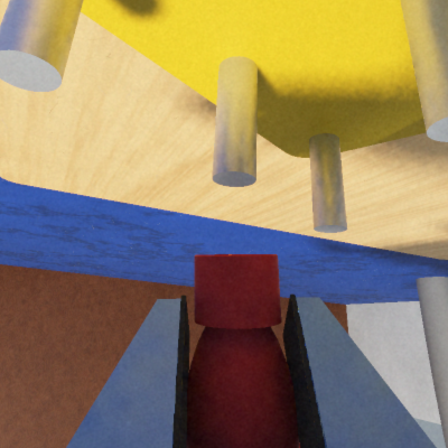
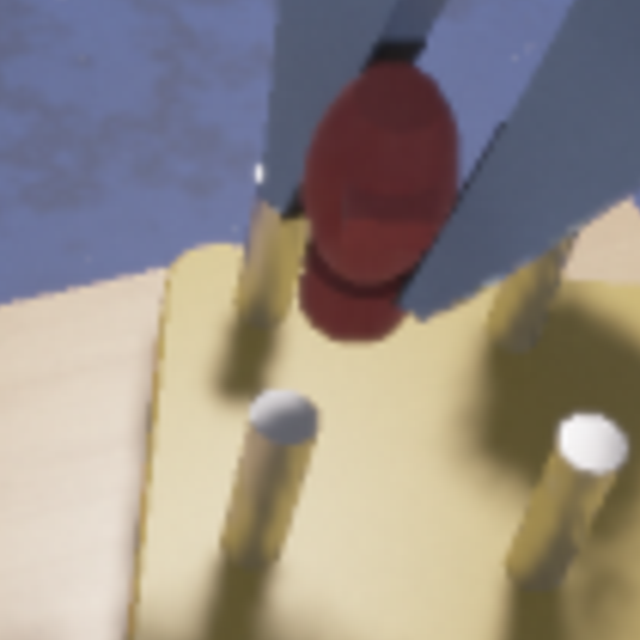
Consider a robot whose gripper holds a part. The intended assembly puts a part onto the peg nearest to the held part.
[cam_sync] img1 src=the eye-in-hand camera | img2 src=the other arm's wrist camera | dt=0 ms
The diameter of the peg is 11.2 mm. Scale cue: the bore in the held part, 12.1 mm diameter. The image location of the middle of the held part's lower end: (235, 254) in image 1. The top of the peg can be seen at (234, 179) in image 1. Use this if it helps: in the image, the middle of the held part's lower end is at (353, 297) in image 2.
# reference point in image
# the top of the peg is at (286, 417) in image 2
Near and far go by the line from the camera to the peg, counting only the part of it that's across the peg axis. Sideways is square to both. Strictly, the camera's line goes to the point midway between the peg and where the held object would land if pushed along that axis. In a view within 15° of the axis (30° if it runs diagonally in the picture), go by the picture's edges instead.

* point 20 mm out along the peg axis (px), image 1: (231, 260)
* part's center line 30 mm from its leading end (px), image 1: (240, 420)
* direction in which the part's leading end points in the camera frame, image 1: [-0.01, -0.96, 0.26]
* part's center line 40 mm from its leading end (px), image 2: (391, 131)
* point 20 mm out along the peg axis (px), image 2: (308, 331)
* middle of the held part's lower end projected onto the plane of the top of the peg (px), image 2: (329, 384)
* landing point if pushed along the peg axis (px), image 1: (238, 164)
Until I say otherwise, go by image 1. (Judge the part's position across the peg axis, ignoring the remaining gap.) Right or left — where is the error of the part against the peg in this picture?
Right
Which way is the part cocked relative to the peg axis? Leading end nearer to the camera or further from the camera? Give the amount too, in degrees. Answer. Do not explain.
nearer, 10°
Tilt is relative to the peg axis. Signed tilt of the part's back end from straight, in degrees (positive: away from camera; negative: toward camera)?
+10°
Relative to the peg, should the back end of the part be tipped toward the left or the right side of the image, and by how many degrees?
Toward the left side, 4 degrees
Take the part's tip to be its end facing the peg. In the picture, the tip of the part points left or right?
left
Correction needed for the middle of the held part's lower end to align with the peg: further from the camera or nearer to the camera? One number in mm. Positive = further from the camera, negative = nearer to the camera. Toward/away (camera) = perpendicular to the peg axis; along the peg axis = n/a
10
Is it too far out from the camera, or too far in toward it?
Too far in toward the camera, 10 mm.
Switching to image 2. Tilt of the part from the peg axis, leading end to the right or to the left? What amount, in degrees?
right, 1°
